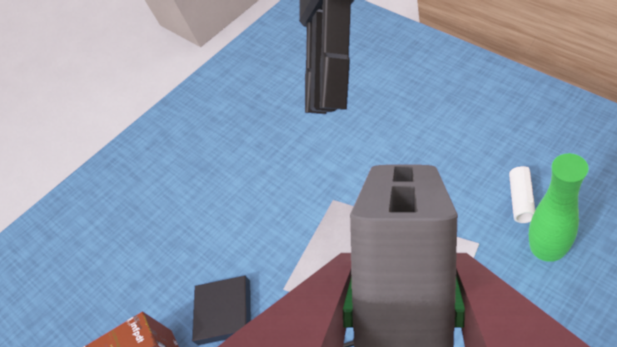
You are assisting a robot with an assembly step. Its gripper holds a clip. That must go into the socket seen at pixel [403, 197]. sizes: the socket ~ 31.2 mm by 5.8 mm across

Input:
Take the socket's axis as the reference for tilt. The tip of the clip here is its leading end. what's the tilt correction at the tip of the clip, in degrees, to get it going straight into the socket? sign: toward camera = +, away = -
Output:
-5°

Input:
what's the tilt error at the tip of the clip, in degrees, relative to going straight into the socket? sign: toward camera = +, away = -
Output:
+5°

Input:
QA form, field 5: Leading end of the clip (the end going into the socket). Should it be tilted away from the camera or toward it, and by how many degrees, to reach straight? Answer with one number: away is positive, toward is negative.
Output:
5°

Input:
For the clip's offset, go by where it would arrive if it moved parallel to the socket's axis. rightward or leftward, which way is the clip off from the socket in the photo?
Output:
leftward

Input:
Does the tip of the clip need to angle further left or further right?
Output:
Further right
